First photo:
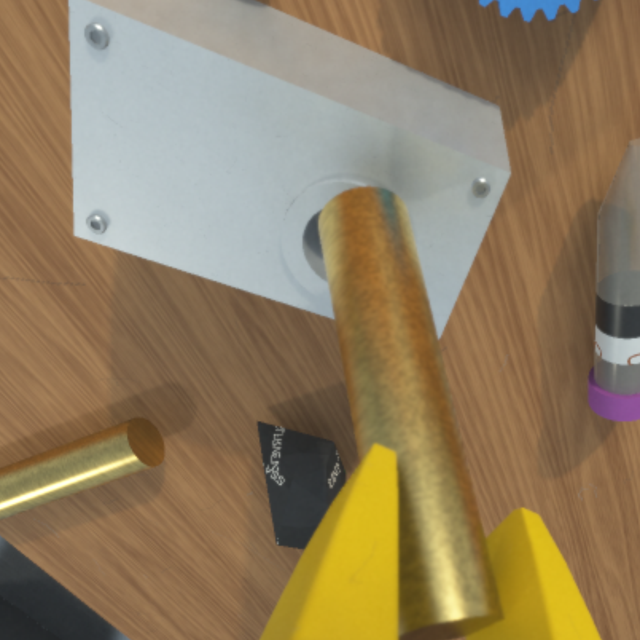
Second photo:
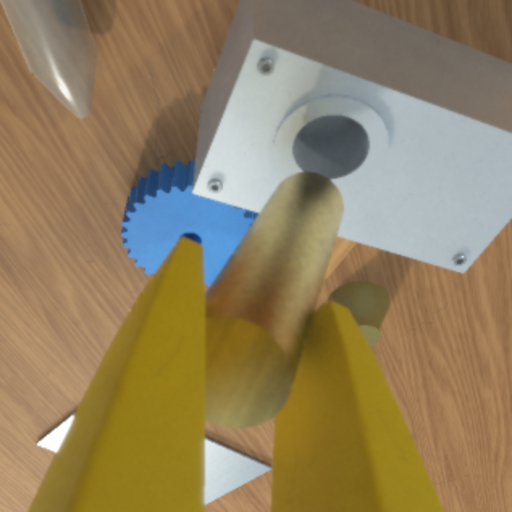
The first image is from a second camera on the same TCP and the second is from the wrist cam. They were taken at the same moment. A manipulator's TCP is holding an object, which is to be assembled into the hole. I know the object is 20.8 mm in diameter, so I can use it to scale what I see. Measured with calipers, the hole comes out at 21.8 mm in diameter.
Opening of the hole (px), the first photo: (345, 248)
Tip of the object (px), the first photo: (364, 223)
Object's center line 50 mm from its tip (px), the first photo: (403, 415)
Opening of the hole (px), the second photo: (330, 148)
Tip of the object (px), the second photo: (307, 207)
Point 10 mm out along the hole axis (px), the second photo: (333, 169)
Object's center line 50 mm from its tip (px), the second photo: (276, 272)
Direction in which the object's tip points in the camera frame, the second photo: [0.21, -0.41, 0.89]
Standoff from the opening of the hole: 11.9 mm
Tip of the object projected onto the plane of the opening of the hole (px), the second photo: (305, 181)
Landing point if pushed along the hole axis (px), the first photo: (368, 201)
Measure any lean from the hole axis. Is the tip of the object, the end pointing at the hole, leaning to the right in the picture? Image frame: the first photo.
No
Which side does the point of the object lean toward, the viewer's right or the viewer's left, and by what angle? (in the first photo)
The viewer's left, 17.4°
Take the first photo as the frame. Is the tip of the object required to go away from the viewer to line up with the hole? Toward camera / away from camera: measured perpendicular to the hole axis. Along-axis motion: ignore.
Yes
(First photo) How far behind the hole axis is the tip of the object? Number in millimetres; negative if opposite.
-13.1
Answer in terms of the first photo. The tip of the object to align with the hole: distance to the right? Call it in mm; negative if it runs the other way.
-3.0
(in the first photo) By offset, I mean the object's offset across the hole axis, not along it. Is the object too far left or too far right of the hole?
right
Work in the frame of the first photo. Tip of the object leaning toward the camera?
Yes
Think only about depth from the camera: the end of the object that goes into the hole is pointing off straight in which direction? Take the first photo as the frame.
Toward the camera
